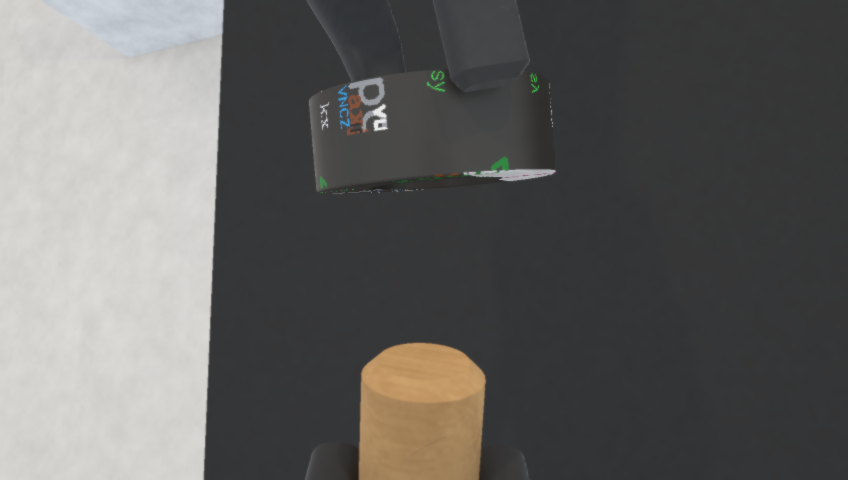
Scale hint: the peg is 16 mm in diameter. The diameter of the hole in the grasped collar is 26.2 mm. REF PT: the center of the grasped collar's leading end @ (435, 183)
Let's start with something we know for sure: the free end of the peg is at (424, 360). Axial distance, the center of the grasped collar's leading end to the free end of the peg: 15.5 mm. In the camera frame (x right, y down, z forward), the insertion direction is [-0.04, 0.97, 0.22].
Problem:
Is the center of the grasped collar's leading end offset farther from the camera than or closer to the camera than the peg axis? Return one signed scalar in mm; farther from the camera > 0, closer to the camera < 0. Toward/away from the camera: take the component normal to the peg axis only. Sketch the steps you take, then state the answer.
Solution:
Leading end at (435, 183), peg at (424, 360)
Gap along the axis ≈ 15.5 mm
Pushed straight on, it lands at (432, 260)
Its miss has a component of 95.8 px farther from the camera
Scale that way ≈ 1.86 px/mm
Offset = 95.8 / 1.86 = 51.5 mm
Final answer: 51.5
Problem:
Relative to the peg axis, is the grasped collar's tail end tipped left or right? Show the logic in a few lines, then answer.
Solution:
Leading end at (435, 183)
10 mm back along its center line: (431, 132)
If it were straight, that would be at (438, 132)
The difference has a component of 6.5 px left
At about 5.15 px/mm, that's 6.5 / 5.15 = 1.3 mm
Its tail end leans asin(1.3 / 10) = 7° that way, so its leading end points right
Final answer: left
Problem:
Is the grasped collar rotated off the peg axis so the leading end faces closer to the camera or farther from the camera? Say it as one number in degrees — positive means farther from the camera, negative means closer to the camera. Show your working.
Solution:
If it were straight, the grasped collar would be seen about 82° from end-on
It's seen about 93° from end-on
Its tail end leans 93 - 82 = 11° farther from the camera, so its leading end points closer to the camera
Final answer: -11
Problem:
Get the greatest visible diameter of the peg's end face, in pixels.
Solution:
93 px
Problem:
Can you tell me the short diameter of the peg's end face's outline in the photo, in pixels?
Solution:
36 px
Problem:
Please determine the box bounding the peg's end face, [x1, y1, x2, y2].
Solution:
[377, 343, 470, 379]
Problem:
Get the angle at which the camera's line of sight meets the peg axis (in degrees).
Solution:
67 degrees
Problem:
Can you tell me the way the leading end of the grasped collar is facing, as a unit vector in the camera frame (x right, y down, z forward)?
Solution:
[0.08, 1.00, 0.03]
